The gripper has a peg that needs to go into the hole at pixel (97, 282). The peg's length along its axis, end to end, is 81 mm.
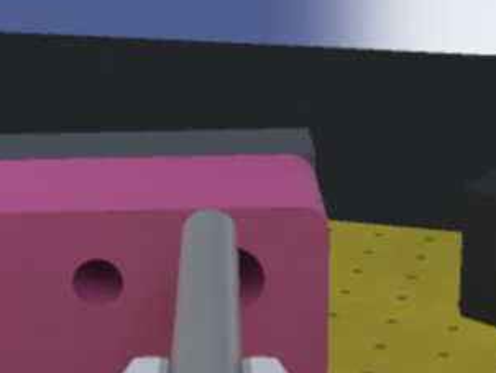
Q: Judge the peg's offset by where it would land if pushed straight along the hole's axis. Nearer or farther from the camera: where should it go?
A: farther
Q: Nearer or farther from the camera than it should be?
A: nearer
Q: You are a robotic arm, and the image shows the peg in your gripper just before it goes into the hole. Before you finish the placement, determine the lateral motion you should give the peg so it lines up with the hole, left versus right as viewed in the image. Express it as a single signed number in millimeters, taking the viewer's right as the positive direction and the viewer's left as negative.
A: -20 mm
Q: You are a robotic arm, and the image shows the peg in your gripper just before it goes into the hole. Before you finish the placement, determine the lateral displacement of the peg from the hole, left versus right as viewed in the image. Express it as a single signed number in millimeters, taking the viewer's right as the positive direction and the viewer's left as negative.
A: +20 mm
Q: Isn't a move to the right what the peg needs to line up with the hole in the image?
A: No
